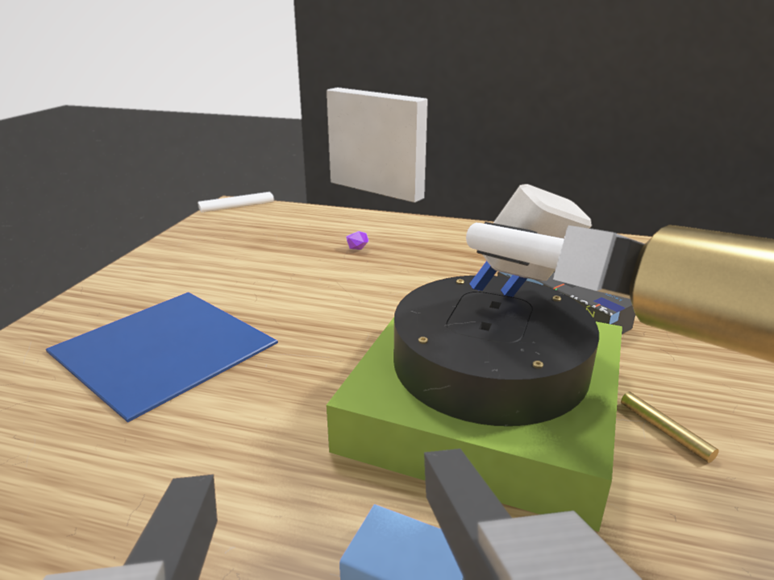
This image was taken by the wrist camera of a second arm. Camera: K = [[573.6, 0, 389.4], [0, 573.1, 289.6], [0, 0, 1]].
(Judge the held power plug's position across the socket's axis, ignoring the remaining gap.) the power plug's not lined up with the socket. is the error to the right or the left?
to the left
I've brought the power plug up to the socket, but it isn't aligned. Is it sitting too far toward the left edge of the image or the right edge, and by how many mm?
The left edge, 1 mm
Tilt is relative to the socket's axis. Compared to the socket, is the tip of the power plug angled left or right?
Left.
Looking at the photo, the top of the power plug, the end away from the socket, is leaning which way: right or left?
right
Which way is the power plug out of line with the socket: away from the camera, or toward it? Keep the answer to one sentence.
It is out of line away from the camera.
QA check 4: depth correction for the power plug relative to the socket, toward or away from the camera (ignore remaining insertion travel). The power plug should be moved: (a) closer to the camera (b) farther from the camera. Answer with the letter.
a
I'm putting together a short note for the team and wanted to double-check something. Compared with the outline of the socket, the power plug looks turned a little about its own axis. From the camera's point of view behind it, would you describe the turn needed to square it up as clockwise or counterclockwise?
Counterclockwise
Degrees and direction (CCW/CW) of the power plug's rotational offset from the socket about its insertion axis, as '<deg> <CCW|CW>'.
43 CW
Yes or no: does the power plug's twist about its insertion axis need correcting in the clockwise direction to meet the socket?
No
